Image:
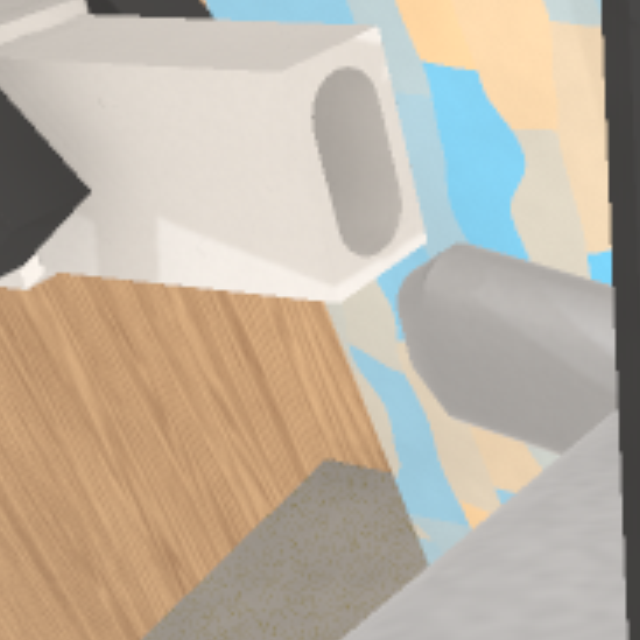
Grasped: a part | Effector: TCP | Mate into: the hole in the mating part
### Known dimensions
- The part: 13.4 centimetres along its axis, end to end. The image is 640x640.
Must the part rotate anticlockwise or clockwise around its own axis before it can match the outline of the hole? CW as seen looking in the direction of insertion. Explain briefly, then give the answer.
Across its leading end, its midline runs from (404, 336) to (439, 304)
Matched to the hole, that would run from (403, 333) to (439, 307)
So it's rolled about 9° anticlockwise
=> Clockwise
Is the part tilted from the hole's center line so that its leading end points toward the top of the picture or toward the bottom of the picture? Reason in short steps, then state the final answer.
Leading end at (422, 320)
10 mm back along its center line: (525, 352)
If it were straight, that would be at (526, 332)
The difference has a component of 21.0 px toward the bottom of the picture
At about 12.7 px/mm, that's 21.0 / 12.7 = 1.7 mm
Its rear end leans asin(1.7 / 10) = 10° that way, so its leading end points toward the top of the picture
=> Up
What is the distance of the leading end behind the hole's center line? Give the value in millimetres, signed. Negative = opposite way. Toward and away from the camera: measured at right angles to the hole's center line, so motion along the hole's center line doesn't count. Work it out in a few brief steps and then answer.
Leading end at (422, 320), hole at (358, 163)
Gap along the axis ≈ 17.2 mm
Pushed straight in, it lands at (254, 301)
Its miss has a component of 84.6 px toward the viewer
Scale that way ≈ 8.13 px/mm
Offset = 84.6 / 8.13 = 10.4 mm
=> -10.4
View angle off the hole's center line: 50 degrees
